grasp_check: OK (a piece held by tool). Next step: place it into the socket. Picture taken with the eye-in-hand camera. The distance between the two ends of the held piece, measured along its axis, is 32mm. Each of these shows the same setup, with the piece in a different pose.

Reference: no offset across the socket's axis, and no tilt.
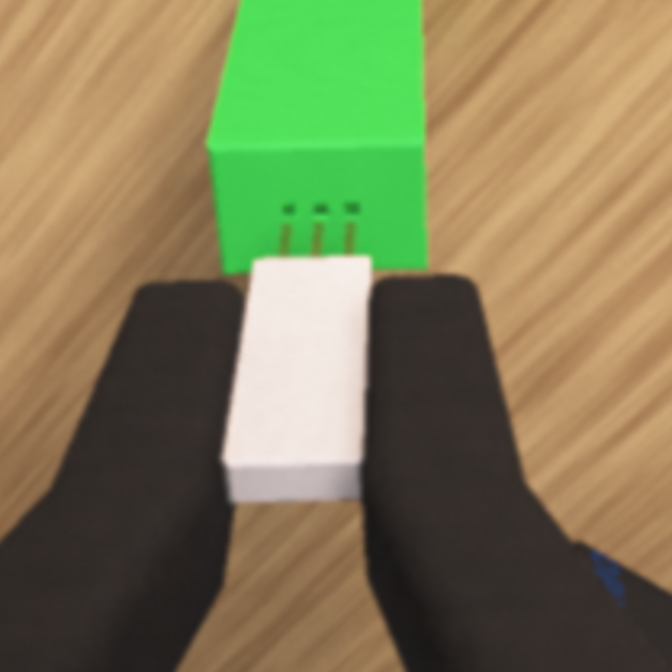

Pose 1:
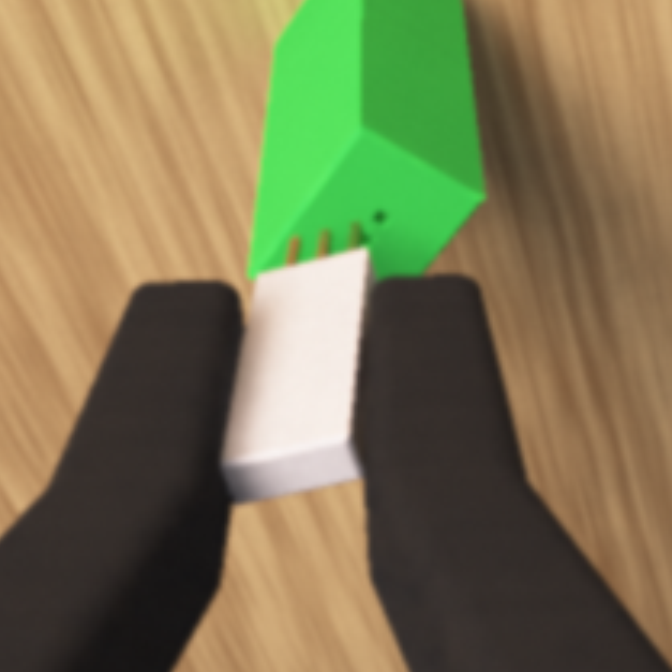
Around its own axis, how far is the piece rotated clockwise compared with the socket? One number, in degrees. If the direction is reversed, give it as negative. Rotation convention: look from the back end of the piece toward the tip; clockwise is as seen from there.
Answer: 39.5
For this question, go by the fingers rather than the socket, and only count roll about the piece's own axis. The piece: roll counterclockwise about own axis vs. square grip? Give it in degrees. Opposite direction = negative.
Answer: 14.6
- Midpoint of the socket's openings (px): (364, 240)
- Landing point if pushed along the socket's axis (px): (327, 219)

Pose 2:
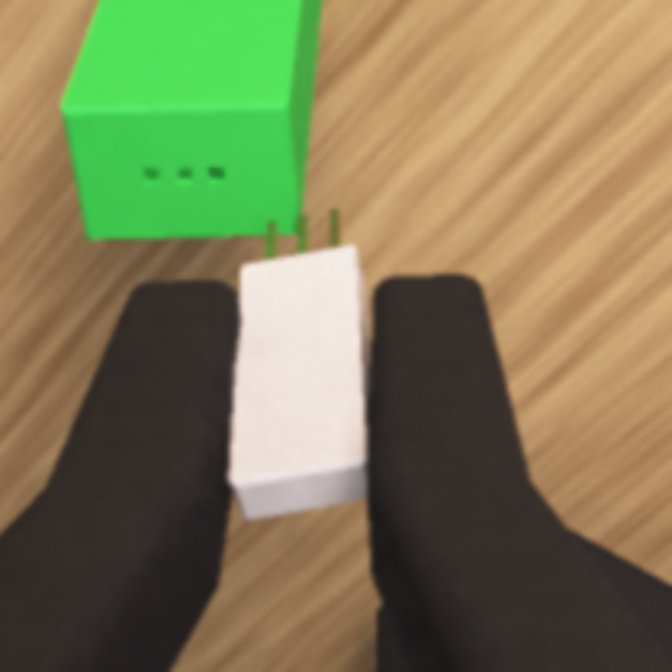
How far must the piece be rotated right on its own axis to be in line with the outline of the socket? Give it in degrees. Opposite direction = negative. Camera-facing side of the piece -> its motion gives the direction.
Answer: 8.7
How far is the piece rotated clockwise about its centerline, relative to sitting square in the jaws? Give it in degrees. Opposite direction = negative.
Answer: -8.8
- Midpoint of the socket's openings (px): (183, 175)
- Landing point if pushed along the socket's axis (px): (303, 216)

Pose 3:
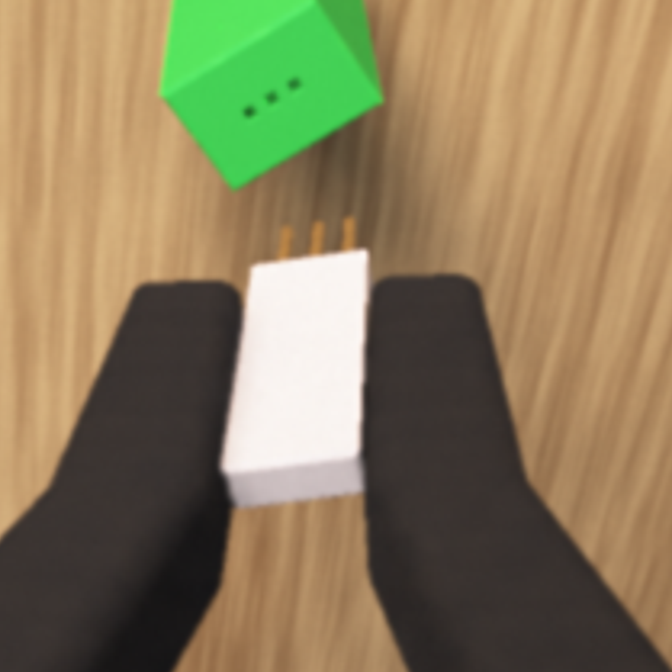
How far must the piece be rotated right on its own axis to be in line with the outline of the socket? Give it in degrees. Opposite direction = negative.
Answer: -21.8
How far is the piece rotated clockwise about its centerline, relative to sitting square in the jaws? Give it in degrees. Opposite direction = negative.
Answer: -7.5
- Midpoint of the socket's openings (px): (272, 99)
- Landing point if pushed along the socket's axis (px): (308, 101)

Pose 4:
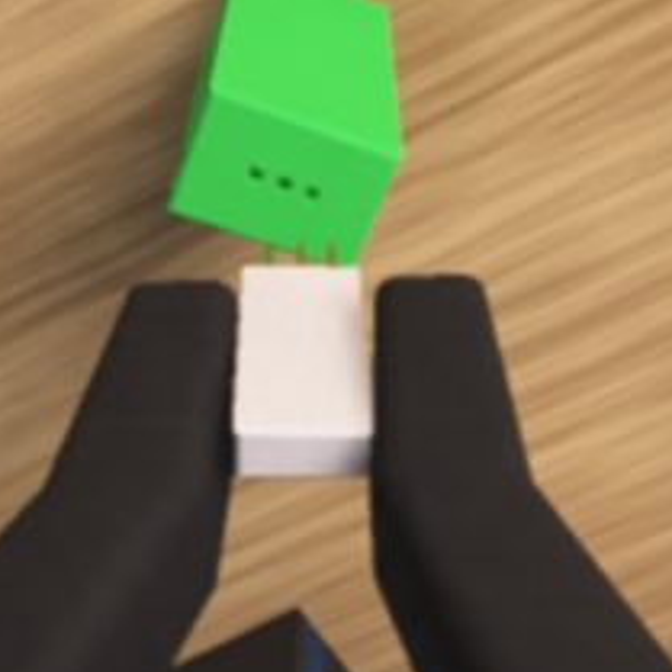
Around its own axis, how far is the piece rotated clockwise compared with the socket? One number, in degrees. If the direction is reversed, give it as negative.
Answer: -19.1
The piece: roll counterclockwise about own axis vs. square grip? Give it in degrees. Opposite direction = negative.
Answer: -4.5
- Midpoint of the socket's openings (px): (283, 184)
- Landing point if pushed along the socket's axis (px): (302, 195)

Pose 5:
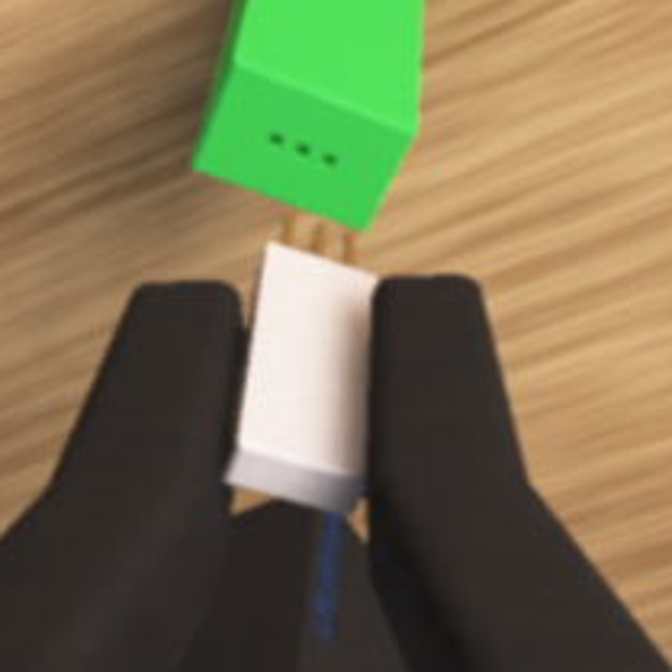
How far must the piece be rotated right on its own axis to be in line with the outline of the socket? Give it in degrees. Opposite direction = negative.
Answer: 2.7
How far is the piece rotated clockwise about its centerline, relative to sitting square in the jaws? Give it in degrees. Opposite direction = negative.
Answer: 22.4
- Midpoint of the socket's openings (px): (302, 151)
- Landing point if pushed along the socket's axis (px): (333, 125)

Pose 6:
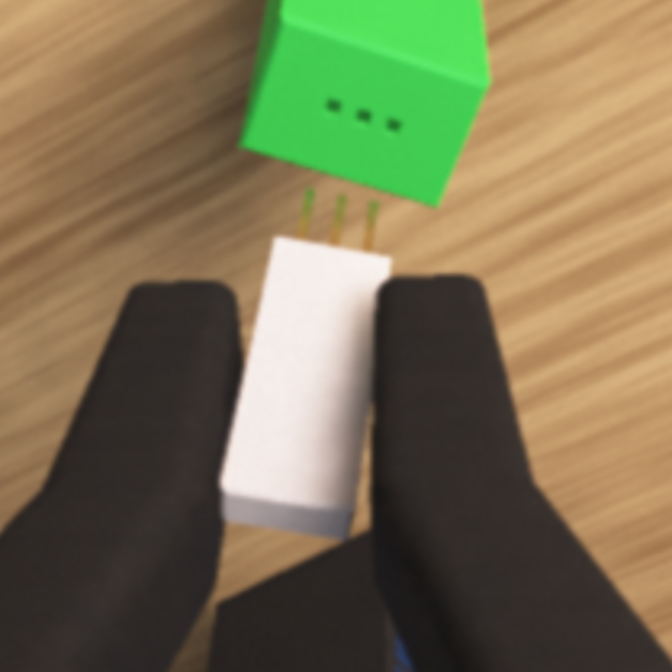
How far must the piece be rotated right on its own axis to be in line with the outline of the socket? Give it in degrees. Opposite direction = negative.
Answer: 9.2
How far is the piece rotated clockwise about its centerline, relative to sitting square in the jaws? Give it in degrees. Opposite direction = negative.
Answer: 11.4
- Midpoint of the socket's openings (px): (362, 117)
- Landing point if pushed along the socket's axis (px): (344, 164)

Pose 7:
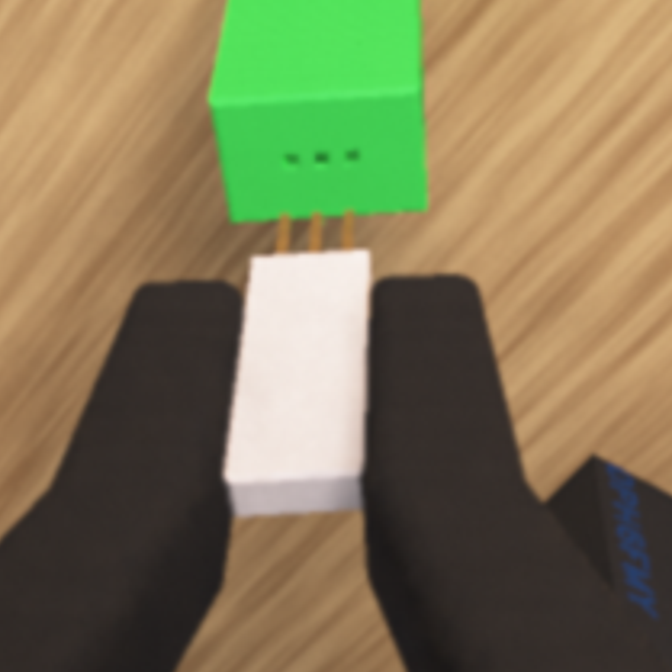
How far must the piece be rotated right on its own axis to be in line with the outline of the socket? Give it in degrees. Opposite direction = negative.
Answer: 0.0
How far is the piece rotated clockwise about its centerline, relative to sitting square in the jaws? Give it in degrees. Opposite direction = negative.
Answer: -2.4
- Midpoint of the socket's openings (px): (321, 159)
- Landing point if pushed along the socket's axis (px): (321, 158)
